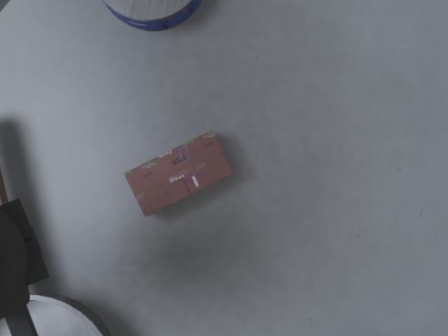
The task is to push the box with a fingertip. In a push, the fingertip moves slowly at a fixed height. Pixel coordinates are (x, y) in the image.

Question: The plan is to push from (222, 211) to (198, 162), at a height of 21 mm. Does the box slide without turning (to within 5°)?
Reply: No

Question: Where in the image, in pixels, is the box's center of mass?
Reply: (180, 173)

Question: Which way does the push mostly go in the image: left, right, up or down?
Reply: up
